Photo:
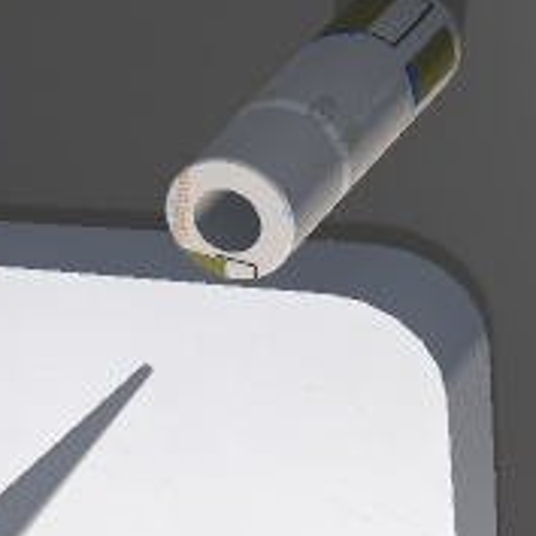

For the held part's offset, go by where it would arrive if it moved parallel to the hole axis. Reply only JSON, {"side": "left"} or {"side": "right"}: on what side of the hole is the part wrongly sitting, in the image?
{"side": "right"}
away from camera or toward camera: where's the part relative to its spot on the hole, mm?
toward camera, 15.7 mm
